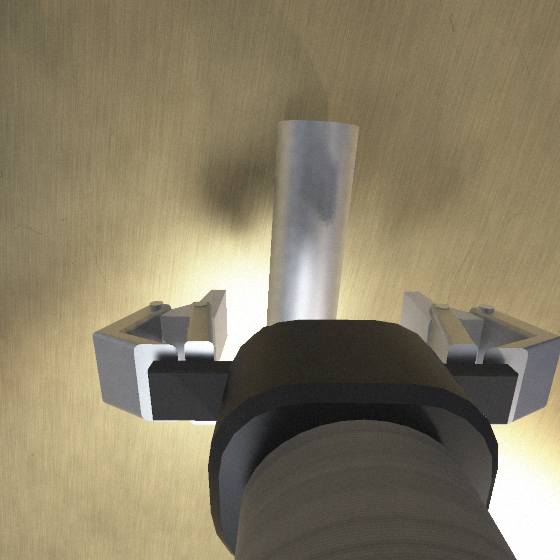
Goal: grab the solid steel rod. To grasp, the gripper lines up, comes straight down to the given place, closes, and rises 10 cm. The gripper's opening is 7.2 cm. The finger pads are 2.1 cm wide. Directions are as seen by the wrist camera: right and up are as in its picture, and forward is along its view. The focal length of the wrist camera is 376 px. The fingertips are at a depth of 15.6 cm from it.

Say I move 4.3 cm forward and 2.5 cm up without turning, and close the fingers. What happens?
It's held firmly, and lifts cleanly.

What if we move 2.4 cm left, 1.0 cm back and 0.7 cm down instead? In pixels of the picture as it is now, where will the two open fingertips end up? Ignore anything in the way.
(162, 333) and (348, 335)

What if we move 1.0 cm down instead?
(226, 337) and (401, 339)

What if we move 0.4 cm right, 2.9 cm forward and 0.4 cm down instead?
(242, 315) and (389, 317)

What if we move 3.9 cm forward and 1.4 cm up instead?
(237, 279) and (376, 281)
